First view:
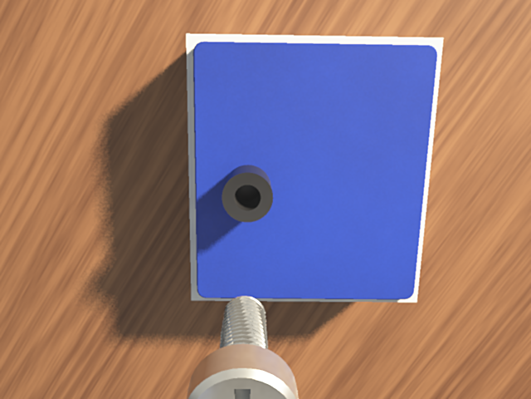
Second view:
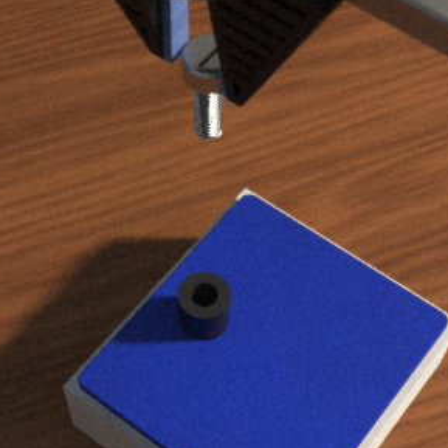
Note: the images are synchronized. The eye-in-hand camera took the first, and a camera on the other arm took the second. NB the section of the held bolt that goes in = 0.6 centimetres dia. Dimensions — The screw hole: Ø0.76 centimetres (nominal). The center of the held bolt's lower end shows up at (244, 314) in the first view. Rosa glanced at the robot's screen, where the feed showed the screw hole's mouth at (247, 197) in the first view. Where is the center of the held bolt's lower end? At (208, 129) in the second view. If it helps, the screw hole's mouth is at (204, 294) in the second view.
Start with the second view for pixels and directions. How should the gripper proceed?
It's lined up and straight, so slide it straight in.
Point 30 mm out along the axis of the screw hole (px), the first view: (246, 228)
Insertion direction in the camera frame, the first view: [-0.01, -0.23, 0.97]
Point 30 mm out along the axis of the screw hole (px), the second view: (206, 234)
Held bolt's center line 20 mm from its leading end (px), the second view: (210, 62)
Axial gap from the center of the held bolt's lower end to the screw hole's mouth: 7.0 cm
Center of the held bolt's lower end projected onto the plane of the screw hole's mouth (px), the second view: (204, 295)
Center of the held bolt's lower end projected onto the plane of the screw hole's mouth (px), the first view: (247, 198)
